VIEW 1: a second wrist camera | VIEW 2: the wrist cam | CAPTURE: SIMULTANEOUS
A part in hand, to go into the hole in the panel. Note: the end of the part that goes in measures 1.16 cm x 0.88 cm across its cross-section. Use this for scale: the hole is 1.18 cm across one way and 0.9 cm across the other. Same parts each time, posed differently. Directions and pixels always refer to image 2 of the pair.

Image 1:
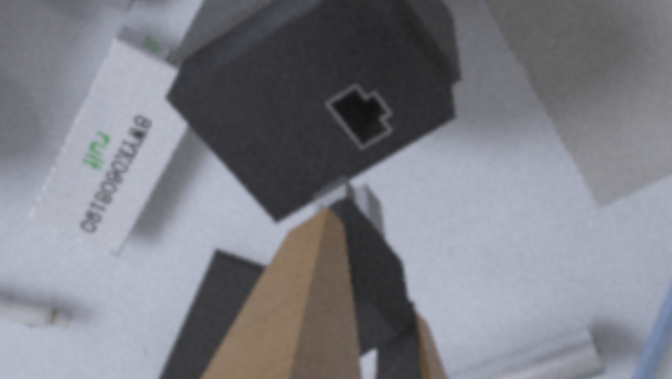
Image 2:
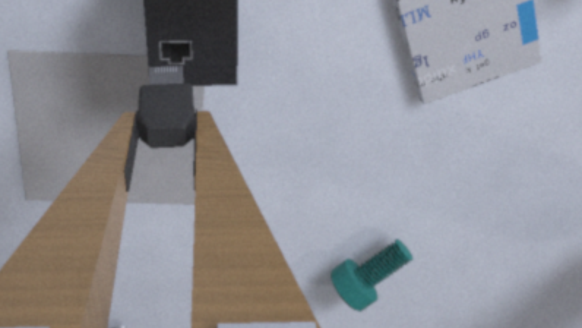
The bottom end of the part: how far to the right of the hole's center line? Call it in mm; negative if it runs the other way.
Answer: -2.8
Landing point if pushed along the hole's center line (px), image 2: (169, 43)

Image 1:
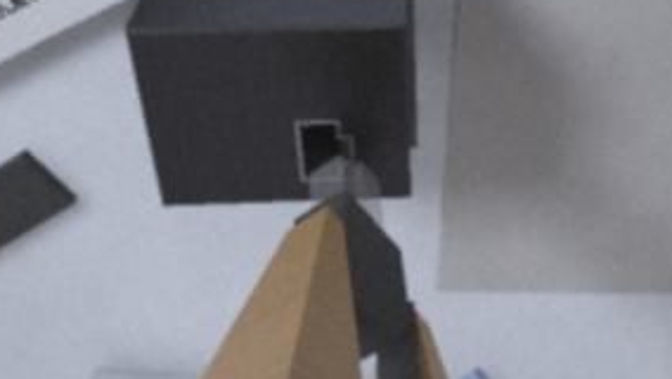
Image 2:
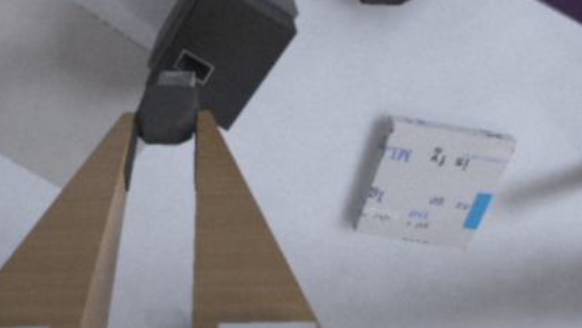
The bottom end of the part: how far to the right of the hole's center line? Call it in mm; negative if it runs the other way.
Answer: -4.6
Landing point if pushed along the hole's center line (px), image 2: (179, 72)

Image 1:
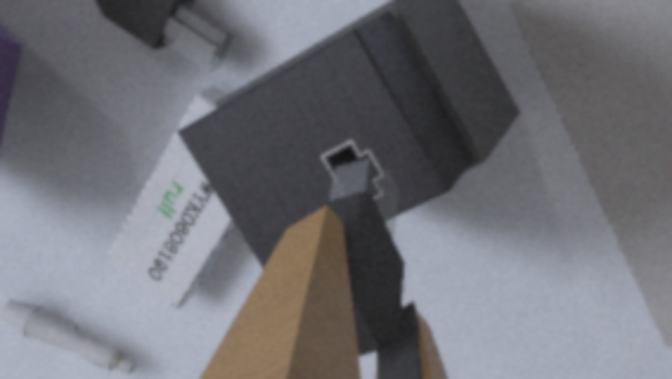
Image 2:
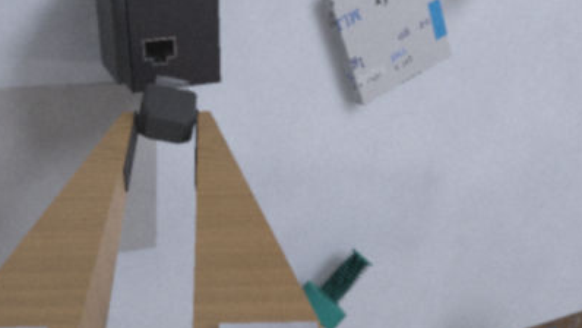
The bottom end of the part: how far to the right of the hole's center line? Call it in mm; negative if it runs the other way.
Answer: -0.5
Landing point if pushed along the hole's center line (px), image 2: (159, 74)

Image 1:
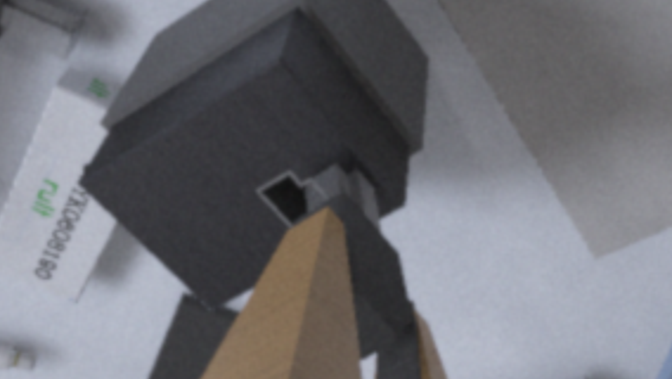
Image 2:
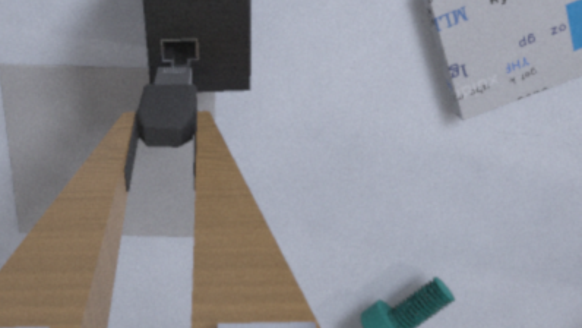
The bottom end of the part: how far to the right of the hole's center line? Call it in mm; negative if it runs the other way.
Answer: -0.3
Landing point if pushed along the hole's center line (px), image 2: (175, 74)
